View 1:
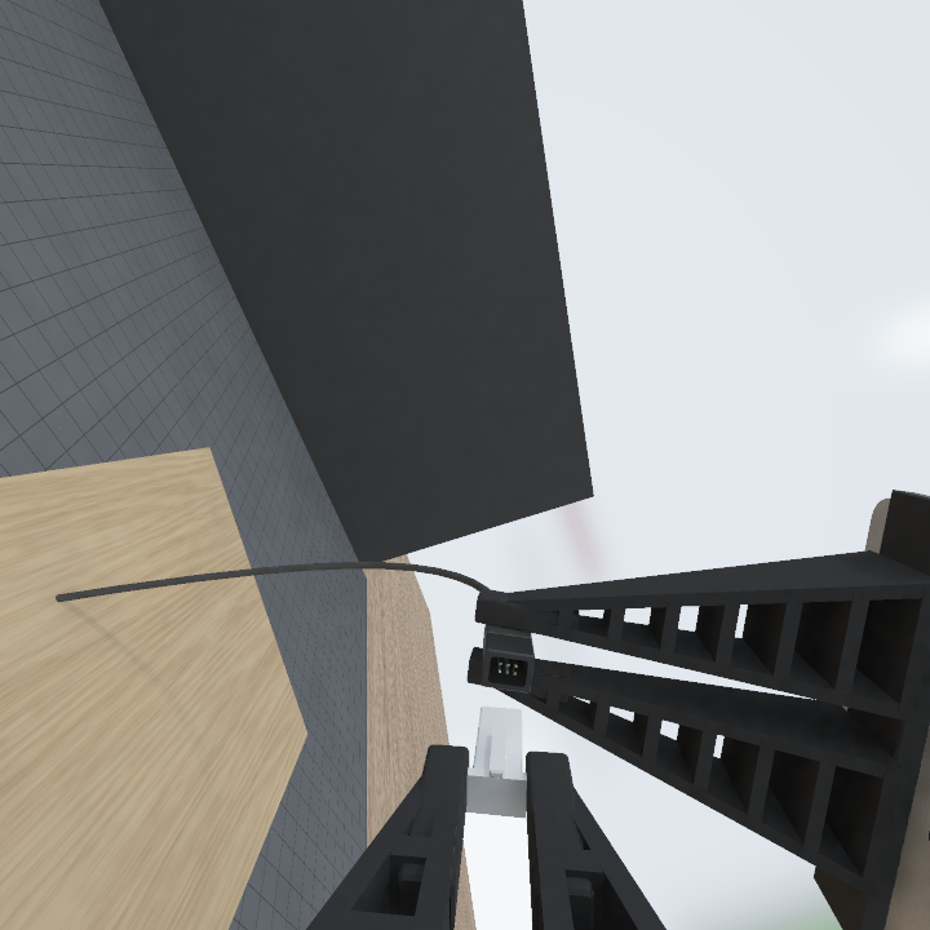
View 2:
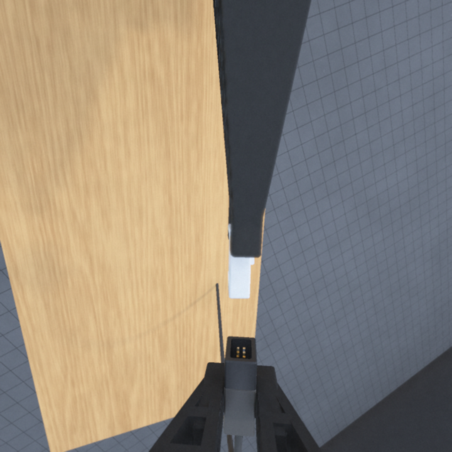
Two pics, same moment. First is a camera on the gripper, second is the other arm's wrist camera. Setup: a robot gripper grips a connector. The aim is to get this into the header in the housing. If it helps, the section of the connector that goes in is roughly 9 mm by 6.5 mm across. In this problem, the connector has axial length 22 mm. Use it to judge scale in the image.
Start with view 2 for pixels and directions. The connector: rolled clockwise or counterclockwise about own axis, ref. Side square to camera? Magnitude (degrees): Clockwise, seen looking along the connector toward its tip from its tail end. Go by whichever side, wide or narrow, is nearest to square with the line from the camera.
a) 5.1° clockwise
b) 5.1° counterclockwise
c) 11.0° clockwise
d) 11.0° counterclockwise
b
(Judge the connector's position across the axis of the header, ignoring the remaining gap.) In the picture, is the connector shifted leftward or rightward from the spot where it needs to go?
It's shifted leftward.
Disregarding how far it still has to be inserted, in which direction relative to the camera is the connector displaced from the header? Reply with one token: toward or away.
away
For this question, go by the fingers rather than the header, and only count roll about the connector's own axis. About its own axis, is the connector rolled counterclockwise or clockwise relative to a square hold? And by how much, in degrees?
0.0°
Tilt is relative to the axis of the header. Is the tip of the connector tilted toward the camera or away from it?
toward
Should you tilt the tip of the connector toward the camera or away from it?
away
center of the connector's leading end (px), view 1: [501, 721]
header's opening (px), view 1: [508, 671]
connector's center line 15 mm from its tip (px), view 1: [498, 768]
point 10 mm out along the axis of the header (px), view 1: [509, 693]
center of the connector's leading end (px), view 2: [238, 292]
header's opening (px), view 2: [241, 348]
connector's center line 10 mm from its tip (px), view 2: [239, 263]
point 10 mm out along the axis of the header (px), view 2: [241, 320]
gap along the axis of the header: 19 mm
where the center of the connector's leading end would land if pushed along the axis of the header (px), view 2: [237, 344]
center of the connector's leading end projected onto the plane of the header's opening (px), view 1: [500, 675]
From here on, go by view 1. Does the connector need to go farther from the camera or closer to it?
Closer to the camera, by 1 mm.
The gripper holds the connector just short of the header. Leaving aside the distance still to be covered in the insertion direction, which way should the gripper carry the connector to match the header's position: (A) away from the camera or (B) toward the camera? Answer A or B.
B
